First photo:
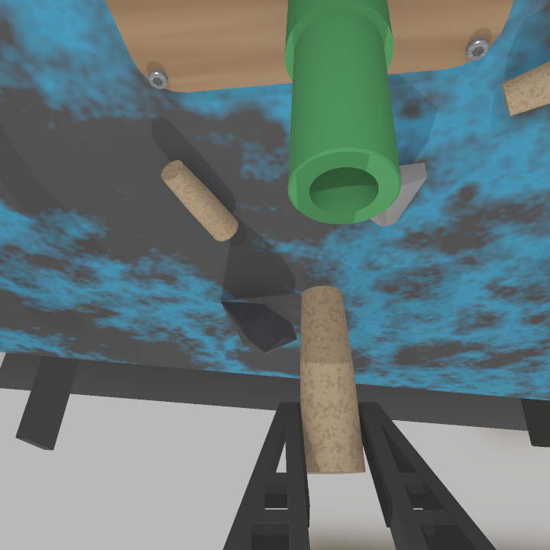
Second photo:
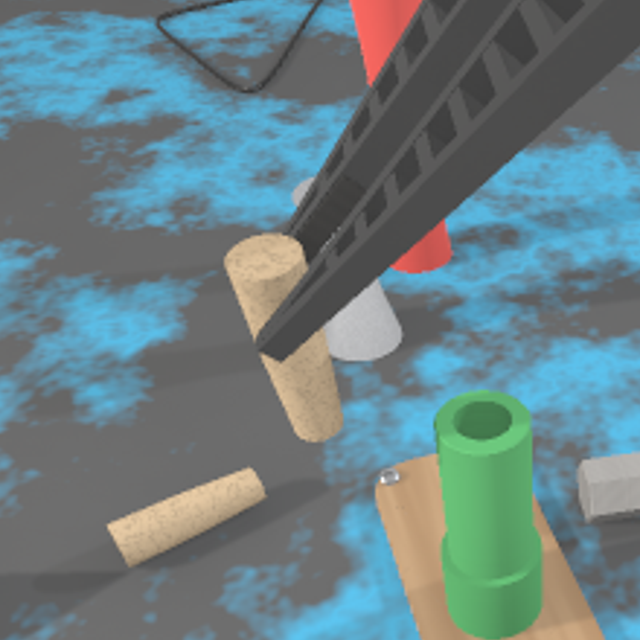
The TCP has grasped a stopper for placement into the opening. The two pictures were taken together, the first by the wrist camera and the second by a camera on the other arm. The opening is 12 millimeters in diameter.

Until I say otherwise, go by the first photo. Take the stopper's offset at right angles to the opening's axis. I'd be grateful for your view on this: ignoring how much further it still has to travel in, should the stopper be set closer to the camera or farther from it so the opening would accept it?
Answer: closer
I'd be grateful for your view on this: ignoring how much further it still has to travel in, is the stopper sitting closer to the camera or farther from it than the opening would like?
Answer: farther
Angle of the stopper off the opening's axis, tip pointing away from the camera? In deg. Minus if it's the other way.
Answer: -3
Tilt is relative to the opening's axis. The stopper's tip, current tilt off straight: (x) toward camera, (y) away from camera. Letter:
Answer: x
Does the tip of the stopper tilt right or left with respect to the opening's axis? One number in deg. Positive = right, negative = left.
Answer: -3
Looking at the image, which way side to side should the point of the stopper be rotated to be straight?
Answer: Right
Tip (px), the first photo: (321, 294)
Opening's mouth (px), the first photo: (343, 191)
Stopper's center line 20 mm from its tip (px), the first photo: (327, 380)
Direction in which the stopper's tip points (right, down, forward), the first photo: [-0.01, -0.89, 0.46]
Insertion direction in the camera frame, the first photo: [0.05, -0.86, 0.50]
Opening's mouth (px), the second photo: (482, 420)
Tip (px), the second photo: (319, 423)
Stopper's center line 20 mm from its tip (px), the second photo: (292, 342)
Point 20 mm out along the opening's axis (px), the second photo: (476, 337)
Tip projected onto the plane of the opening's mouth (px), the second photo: (323, 438)
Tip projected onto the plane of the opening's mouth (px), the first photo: (321, 279)
